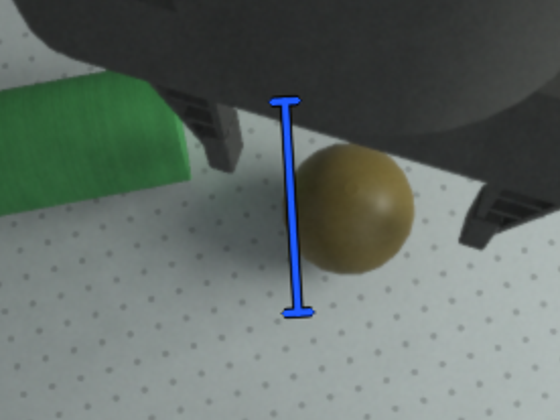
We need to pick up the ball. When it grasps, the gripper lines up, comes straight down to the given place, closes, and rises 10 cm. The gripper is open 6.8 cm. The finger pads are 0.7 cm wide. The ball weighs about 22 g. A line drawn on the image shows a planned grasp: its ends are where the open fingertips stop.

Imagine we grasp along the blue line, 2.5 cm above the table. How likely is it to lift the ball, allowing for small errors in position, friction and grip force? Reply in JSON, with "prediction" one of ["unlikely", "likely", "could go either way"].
{"prediction": "unlikely"}
